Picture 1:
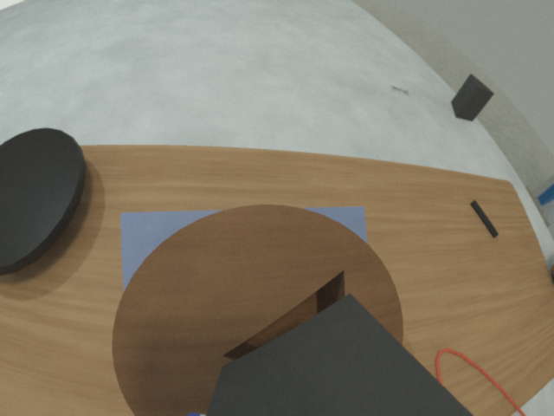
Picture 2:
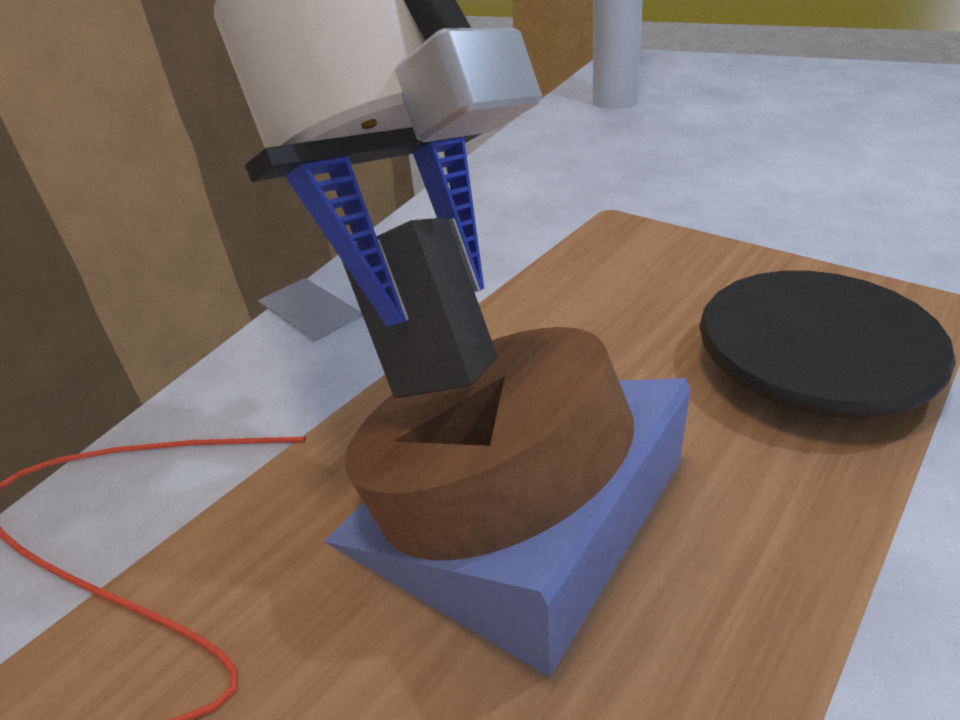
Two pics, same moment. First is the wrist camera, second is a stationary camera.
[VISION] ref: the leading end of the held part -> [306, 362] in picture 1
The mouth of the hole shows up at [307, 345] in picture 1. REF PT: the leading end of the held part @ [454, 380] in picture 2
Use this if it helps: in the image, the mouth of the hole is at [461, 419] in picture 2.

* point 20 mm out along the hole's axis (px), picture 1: [332, 367]
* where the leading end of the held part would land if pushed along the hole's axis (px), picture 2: [469, 410]
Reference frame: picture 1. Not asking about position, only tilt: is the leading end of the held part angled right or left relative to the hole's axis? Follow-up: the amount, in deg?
13° right
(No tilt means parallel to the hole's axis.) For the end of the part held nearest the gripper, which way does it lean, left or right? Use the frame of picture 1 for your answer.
left
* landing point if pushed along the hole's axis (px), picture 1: [293, 347]
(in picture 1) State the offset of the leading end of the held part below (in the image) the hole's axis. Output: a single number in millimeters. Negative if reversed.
0
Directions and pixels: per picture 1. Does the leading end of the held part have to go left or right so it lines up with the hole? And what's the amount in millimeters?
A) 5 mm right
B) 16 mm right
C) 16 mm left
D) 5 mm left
A
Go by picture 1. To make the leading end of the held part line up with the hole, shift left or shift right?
right
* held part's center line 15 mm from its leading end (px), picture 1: [313, 391]
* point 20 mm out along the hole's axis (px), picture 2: [438, 372]
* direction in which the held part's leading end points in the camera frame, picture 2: [0.33, 0.93, 0.14]
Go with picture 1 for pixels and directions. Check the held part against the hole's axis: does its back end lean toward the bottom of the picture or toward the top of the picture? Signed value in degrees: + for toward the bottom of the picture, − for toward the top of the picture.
6
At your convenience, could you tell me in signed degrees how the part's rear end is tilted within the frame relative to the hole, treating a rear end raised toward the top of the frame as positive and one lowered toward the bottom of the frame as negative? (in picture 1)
-6°
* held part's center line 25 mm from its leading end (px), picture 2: [430, 314]
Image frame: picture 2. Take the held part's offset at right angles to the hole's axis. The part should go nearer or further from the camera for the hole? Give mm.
Nearer, 3 mm.
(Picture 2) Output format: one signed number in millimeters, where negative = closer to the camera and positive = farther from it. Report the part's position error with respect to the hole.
3
